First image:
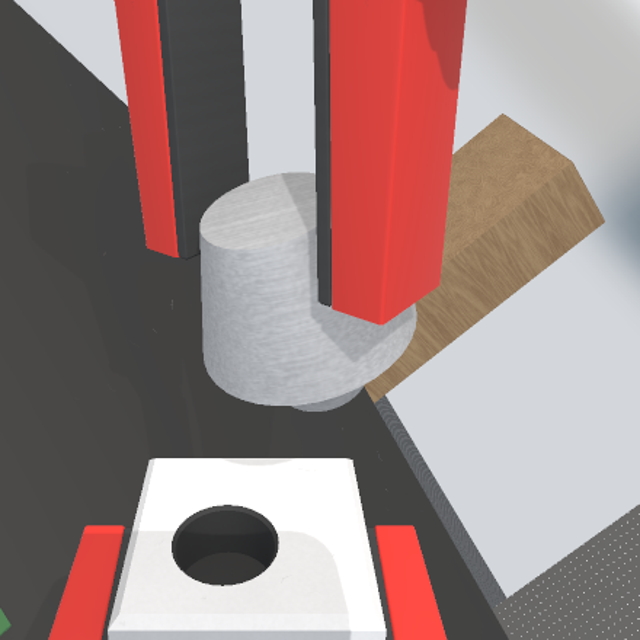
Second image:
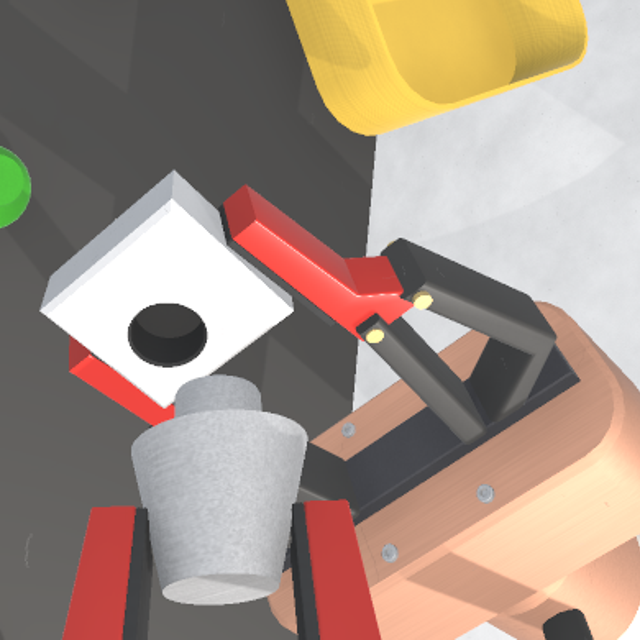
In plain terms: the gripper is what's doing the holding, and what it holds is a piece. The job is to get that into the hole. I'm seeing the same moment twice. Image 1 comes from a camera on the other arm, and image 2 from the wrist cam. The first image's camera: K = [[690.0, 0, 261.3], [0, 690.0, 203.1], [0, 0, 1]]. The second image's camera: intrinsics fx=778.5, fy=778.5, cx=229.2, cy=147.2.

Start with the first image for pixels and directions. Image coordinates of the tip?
[321, 372]
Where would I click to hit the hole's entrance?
[225, 542]
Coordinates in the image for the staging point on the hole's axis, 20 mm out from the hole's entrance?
[223, 443]
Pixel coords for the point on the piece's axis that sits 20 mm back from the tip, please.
[292, 280]
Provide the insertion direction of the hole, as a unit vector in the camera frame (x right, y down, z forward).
[0.00, 0.96, 0.28]
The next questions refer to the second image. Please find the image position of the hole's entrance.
[167, 335]
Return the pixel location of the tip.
[217, 394]
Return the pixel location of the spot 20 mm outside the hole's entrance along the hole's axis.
[163, 395]
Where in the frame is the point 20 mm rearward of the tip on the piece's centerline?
[219, 503]
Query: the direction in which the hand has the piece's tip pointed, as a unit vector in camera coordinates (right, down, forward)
[-0.02, -0.73, 0.68]
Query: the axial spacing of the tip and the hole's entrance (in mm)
33
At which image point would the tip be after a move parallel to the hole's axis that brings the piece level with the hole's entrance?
[215, 293]
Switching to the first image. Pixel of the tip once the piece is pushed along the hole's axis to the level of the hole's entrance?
[317, 538]
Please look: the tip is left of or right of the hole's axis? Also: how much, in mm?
16 mm right
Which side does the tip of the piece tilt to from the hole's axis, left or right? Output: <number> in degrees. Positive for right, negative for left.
15
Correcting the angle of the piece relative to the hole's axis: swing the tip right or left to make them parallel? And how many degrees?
15° left
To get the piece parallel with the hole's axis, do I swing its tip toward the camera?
Yes
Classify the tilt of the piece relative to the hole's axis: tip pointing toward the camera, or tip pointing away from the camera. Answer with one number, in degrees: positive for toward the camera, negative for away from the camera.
-17
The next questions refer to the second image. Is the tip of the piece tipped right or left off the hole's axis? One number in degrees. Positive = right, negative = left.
-1
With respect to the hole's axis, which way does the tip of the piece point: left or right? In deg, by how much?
1° left
